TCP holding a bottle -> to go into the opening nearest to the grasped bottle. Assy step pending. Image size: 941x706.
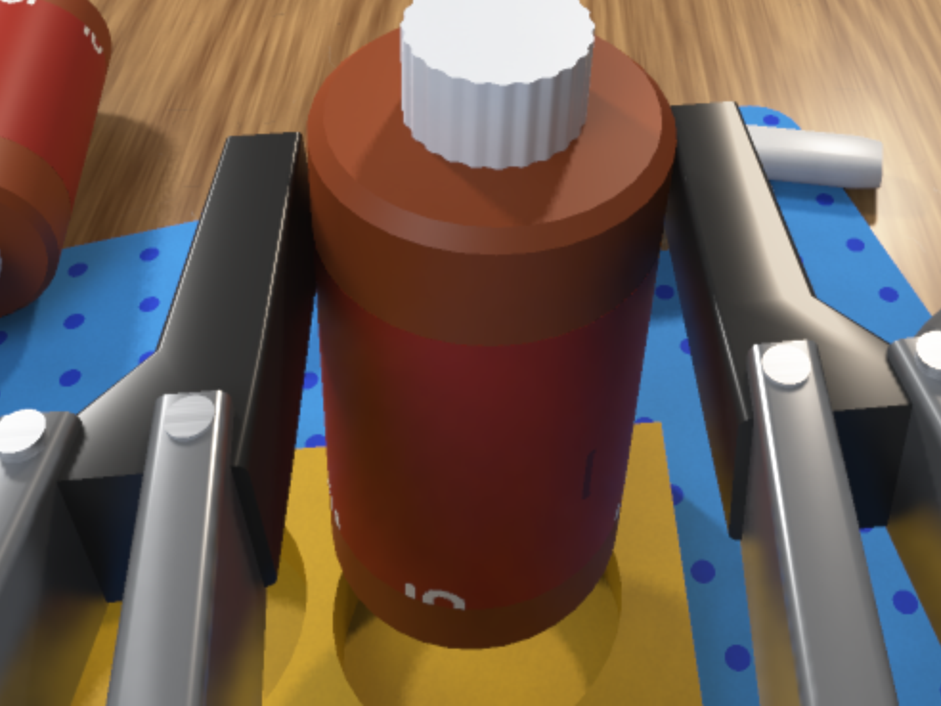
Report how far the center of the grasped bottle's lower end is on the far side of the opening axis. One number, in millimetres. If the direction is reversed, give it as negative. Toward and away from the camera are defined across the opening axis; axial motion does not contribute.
+0.9

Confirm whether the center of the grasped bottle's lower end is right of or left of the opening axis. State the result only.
Right

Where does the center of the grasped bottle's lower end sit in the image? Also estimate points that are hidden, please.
(476, 512)

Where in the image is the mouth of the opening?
(478, 594)

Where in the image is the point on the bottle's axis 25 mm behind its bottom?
(481, 410)

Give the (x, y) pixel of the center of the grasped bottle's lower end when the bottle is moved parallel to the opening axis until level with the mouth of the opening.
(484, 588)
